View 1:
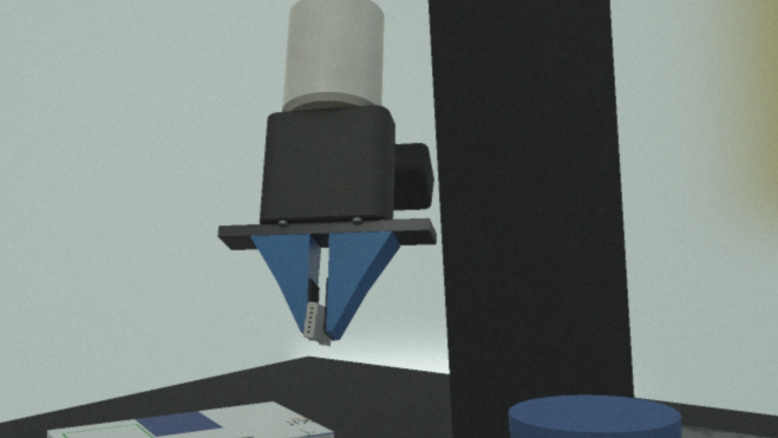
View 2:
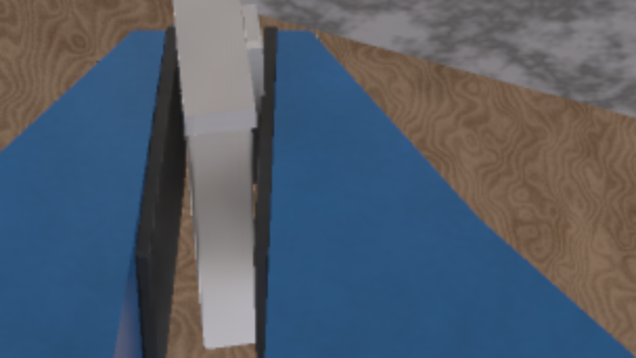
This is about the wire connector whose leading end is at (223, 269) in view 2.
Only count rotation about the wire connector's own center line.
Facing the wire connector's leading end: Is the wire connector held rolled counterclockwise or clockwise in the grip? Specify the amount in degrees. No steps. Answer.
Clockwise, 8°
